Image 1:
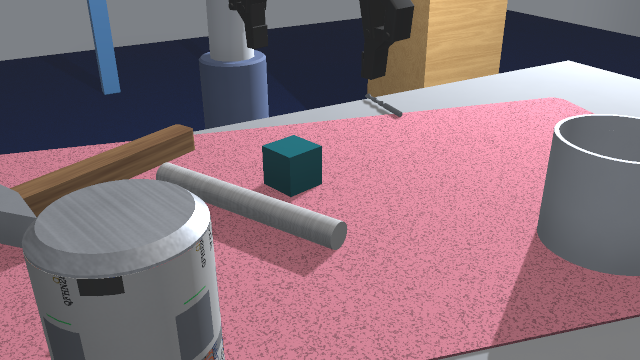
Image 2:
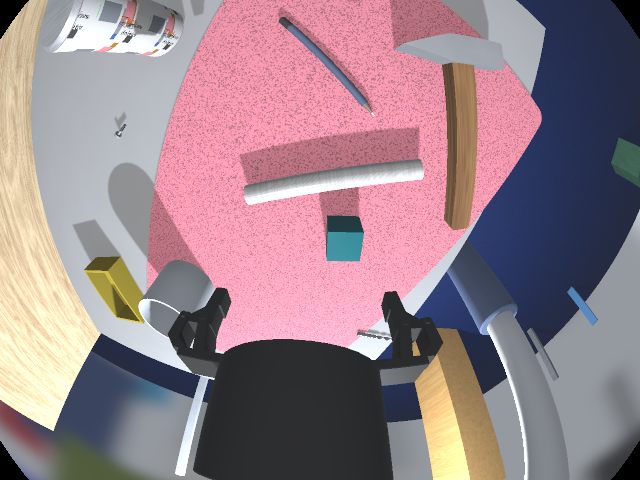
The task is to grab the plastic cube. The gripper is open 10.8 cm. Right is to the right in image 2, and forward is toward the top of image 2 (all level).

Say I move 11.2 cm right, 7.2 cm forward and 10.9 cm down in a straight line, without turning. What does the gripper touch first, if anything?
The hammer
